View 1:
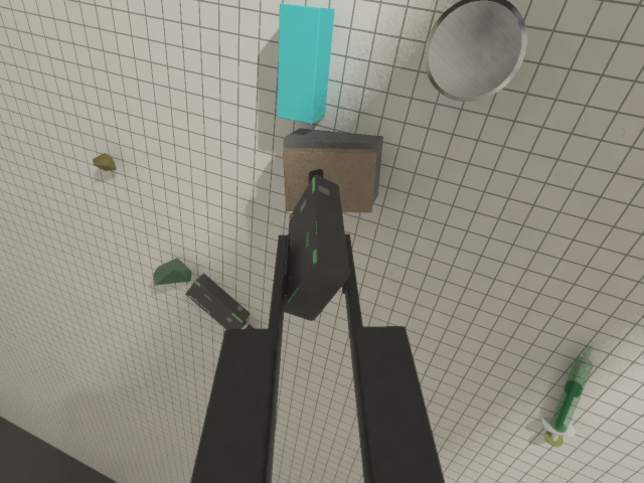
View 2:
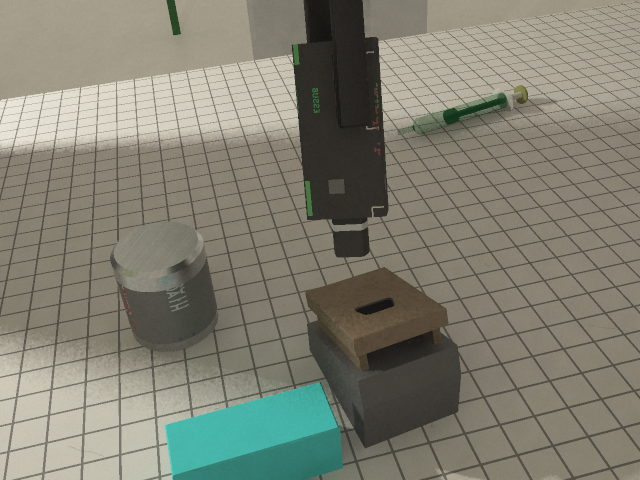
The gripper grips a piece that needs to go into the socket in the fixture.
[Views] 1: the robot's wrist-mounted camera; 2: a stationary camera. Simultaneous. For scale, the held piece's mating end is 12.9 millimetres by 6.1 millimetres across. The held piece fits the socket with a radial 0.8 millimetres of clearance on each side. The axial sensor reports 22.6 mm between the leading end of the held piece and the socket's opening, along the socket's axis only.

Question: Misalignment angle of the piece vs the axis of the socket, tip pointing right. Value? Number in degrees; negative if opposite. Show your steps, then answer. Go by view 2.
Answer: Tip at (351, 255)
30 mm back along its center line: (345, 172)
If it were straight, that would be at (336, 174)
The difference has a component of 8.7 px right
At about 2.89 px/mm, that's 8.7 / 2.89 = 3.0 mm
Its back end leans asin(3.0 / 30) = 6° that way, so its tip points left
=> -6
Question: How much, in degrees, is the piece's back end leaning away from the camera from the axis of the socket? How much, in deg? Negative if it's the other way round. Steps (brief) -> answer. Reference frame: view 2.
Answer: If it were straight, the piece would be seen about 70° from end-on
It's seen about 75° from end-on
Its back end leans 75 - 70 = 5° away from the camera, so its tip points toward the camera
=> 5
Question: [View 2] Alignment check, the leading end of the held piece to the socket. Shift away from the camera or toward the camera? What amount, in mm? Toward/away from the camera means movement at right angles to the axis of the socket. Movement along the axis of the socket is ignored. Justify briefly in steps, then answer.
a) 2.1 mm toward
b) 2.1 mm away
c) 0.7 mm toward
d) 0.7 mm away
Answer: View 2: tip at (351, 255), socket at (376, 306)
View 1: tip at (313, 187), socket at (316, 181)
Let g be the gap along the axis, d the offset away from view 2's camera, and s the offset to the right in view 2
s ≈ -5.7 mm
In view 2 it looks 19.6 mm out along the axis: 0.91 g + 0.42 d + 0.01 s = 19.6
In view 1 it looks -0.9 mm across the axis (right is positive): 0.98 d - 0.2 s = -0.9
Solving: g = 22.6 mm, d = -2.1 mm
=> b
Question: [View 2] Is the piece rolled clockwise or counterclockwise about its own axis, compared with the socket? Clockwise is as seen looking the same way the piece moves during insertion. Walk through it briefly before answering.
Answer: Across its tip, its midline runs from (334, 255) to (368, 254)
Matched to the socket, that would run from (335, 257) to (366, 252)
So it's rolled about 29° clockwise
=> clockwise
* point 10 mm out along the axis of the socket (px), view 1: (315, 188)
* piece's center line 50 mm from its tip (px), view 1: (314, 249)
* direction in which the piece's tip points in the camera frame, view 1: [-0.02, -0.62, 0.78]
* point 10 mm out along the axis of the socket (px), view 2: (372, 282)
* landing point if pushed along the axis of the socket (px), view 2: (361, 311)
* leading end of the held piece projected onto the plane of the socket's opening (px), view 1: (315, 171)
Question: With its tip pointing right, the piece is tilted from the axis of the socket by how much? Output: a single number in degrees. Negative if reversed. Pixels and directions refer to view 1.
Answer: -5
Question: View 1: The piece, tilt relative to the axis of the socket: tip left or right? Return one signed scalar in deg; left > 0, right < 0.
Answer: 5
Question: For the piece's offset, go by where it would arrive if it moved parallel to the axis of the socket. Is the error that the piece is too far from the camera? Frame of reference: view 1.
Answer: No
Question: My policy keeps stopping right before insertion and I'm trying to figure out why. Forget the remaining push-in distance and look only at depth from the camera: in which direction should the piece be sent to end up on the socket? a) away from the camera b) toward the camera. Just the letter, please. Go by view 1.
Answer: a
